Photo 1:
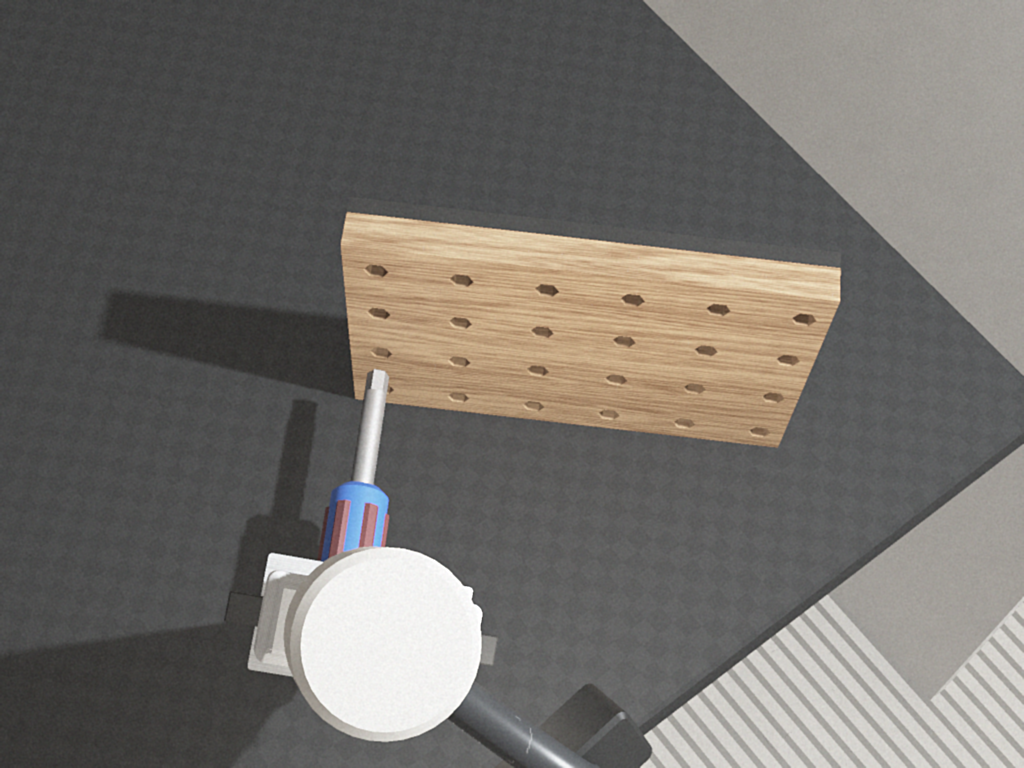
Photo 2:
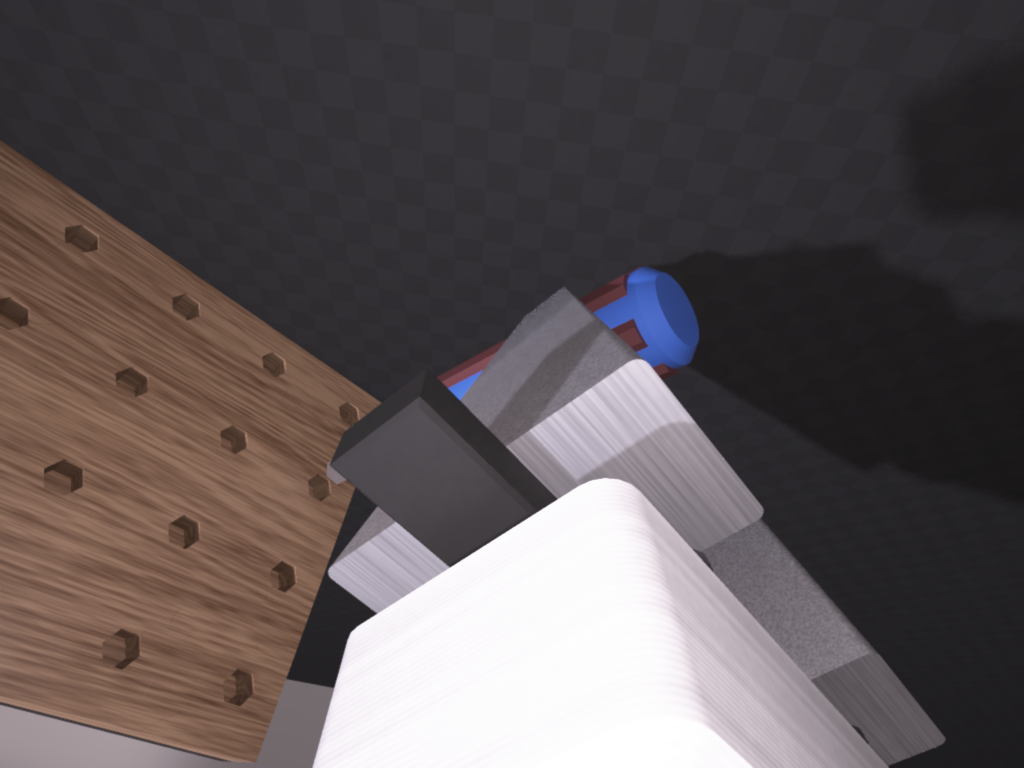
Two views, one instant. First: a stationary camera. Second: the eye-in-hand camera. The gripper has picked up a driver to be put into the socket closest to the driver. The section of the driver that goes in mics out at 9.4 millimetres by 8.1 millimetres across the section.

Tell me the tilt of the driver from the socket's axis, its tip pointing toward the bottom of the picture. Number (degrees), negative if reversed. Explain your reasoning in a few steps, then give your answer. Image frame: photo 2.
Tip at (336, 471)
50 mm back along its center line: (428, 427)
If it were straight, that would be at (430, 429)
The difference has a component of 1.9 px toward the top of the picture
At about 3.35 px/mm, that's 1.9 / 3.35 = 0.6 mm
Its rear end leans asin(0.6 / 50) = 1° that way, so its tip points toward the bottom of the picture
Answer: 1
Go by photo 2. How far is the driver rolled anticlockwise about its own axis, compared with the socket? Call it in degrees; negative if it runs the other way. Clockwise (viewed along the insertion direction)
-11
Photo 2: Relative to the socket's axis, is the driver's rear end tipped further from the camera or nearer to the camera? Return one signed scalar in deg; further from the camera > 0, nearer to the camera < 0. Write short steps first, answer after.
Tip at (336, 471)
50 mm back along its center line: (428, 427)
If it were straight, that would be at (430, 429)
The difference has a component of 1.2 px nearer to the camera
At about 2.4 px/mm, that's 1.2 / 2.4 = 0.5 mm
Its rear end leans asin(0.5 / 50) = 1° that way, so its tip points further from the camera
Answer: -1
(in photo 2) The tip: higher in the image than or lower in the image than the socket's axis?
higher
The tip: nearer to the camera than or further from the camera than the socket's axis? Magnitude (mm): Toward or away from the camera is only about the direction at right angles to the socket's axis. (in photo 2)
further, 3.2 mm
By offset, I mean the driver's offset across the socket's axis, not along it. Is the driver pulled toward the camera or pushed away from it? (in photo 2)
pushed
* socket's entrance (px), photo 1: (381, 352)
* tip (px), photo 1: (378, 373)
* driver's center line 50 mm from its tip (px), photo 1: (362, 480)
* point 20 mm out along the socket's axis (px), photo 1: (374, 394)
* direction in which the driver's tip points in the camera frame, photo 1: [0.09, -0.88, 0.47]
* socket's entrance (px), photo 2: (319, 487)
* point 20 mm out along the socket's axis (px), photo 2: (352, 472)
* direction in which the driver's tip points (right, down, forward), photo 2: [-0.72, 0.35, 0.60]
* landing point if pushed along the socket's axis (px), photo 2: (324, 477)
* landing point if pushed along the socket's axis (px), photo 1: (381, 357)
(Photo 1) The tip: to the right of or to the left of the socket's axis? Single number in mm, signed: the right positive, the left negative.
0.3
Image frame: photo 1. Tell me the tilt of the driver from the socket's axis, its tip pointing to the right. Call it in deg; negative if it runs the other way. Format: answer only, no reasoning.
-1
